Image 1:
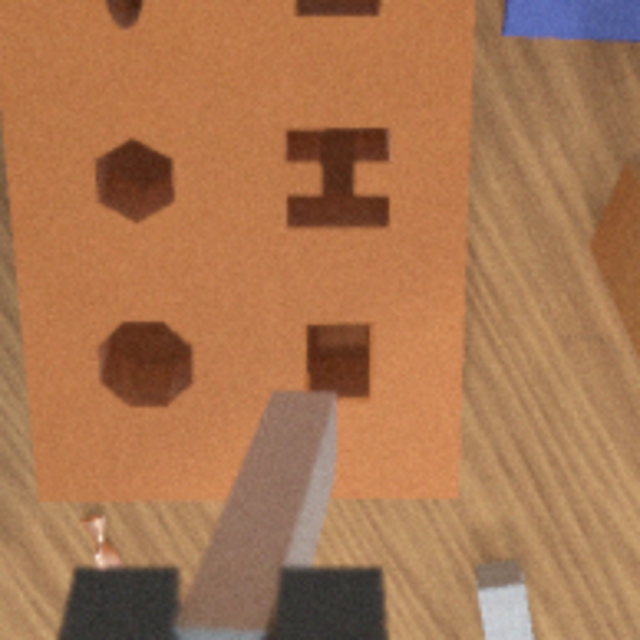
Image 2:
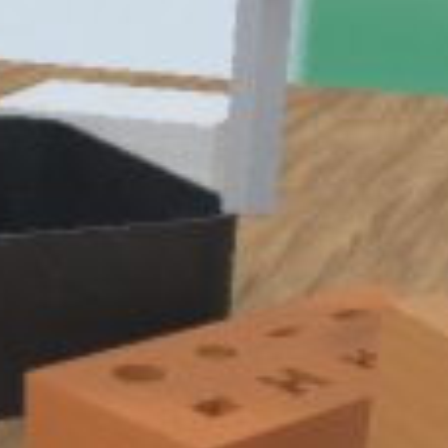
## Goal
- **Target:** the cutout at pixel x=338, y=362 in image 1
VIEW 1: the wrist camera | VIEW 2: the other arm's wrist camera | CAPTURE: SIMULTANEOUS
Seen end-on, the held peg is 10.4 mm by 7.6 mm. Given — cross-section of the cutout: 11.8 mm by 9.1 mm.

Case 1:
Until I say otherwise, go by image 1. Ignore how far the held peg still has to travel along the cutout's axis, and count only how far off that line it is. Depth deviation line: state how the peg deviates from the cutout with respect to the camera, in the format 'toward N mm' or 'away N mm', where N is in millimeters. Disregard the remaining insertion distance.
toward 11.2 mm

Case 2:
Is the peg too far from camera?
No

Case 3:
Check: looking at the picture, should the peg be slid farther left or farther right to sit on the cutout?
Farther right

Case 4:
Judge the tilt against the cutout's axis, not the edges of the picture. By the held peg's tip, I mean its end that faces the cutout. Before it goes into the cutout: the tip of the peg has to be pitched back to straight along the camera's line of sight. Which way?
Toward the lens

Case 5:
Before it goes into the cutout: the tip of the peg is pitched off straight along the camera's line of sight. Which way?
Away from the lens

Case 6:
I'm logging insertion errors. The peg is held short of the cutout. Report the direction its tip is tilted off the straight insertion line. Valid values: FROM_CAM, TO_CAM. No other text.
FROM_CAM

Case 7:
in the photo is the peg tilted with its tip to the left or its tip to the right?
right

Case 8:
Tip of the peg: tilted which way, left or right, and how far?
6° to the right

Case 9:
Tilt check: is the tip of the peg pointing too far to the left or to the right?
right
